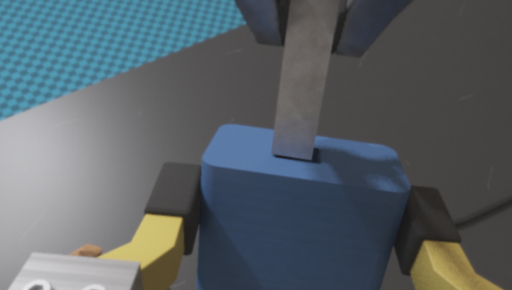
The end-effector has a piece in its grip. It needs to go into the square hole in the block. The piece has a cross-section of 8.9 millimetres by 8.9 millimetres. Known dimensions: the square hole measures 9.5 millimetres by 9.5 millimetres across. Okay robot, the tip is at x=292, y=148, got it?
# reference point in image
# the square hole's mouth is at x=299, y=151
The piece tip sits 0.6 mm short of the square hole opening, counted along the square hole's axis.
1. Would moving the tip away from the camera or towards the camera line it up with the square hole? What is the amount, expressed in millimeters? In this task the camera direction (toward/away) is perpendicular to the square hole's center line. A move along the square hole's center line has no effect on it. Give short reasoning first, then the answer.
Tip at x=292, y=148, square hole at x=299, y=151
Gap along the axis ≈ 0.6 mm
Pushed straight in, it lands at x=292, y=151
Its miss has a component of 0.7 px towards the camera
Scale that way ≈ 1.72 px/mm
Offset = 0.7 / 1.72 = 0.4 mm
Answer: Away, 0.4 mm
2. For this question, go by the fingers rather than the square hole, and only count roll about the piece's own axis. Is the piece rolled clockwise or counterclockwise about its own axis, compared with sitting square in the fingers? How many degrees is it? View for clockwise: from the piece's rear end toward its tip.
Counterclockwise, 1 deg
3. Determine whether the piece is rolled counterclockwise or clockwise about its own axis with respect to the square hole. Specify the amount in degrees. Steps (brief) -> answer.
Across its tip, its midline runs from x=273, y=145 to x=312, y=151
Matched to the square hole, that would run from x=273, y=146 to x=312, y=151
So it's rolled about 1° clockwise
Answer: Clockwise, 1 deg
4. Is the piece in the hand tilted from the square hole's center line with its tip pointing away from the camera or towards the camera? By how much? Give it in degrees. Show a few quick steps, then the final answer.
Tip at x=292, y=148
30 mm back along its center line: x=314, y=7
If it were straight, that would be at x=313, y=7
The difference has a component of 0.2 px towards the camera
At about 0.46 px/mm, that's 0.2 / 0.46 = 0.4 mm
Its rear end leans asin(0.4 / 30) = 1° that way, so its tip points away from the camera
Answer: Away, 1 deg
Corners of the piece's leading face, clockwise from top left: x=275, y=138, x=312, y=144, x=311, y=160, x=270, y=153
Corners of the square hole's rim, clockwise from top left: x=280, y=141, x=319, y=146, x=319, y=163, x=276, y=157
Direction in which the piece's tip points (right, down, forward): [-0.11, 0.87, 0.47]
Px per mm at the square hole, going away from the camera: 1.7
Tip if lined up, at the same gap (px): x=299, y=149
